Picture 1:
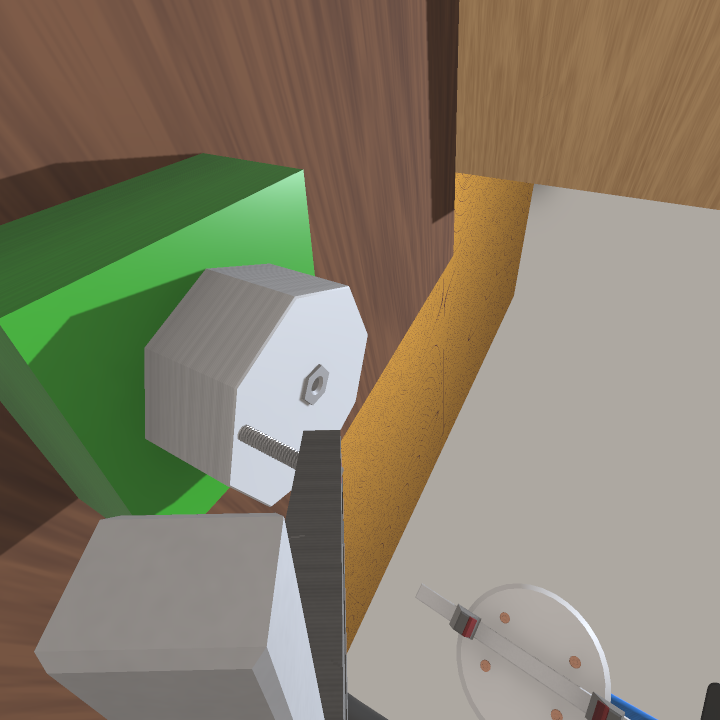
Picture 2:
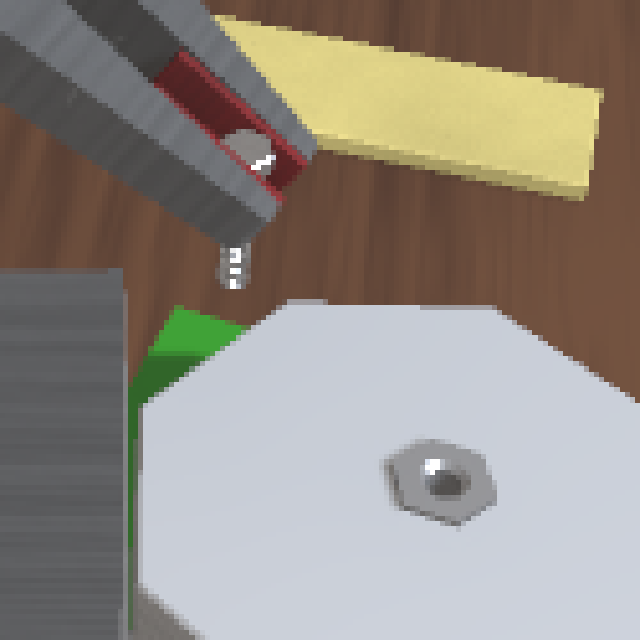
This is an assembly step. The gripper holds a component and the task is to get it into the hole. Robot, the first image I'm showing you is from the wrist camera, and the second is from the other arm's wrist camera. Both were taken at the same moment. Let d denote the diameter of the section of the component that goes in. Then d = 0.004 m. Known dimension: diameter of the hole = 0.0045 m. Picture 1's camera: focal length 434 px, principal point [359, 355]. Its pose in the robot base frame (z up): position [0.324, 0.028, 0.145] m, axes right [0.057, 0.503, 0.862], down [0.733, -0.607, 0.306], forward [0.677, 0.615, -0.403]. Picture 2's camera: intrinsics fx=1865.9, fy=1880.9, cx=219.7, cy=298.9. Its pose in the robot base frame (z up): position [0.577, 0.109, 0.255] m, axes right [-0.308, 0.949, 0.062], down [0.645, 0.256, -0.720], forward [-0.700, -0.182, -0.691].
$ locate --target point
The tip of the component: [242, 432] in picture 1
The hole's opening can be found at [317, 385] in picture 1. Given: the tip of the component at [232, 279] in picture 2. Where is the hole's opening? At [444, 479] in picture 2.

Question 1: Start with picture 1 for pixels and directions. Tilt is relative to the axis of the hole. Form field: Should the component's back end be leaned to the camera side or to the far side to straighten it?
The back end should be leaned 7° to the camera side.
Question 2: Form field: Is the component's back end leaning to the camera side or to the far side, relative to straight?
The back end leans 7° to the far side.
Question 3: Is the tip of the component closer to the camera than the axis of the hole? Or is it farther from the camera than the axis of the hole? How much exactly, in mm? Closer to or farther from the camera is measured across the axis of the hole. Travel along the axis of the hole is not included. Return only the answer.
Closer, 33.9 mm
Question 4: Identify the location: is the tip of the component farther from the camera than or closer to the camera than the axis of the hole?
Closer
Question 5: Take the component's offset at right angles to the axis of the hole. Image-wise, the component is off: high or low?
Low
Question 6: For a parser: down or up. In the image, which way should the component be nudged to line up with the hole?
up
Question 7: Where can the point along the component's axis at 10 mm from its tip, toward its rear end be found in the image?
[278, 450]
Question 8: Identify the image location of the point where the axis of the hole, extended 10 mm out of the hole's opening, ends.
[344, 396]
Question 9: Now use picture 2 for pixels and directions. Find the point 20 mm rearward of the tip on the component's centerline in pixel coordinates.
[243, 175]
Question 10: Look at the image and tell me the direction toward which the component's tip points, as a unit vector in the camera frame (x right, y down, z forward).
[-0.06, 0.63, 0.78]
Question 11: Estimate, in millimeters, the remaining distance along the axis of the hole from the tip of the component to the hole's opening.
5.0 mm
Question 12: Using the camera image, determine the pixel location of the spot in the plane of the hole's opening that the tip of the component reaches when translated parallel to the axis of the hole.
[230, 307]
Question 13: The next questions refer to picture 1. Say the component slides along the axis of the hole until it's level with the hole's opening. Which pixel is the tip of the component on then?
[226, 423]
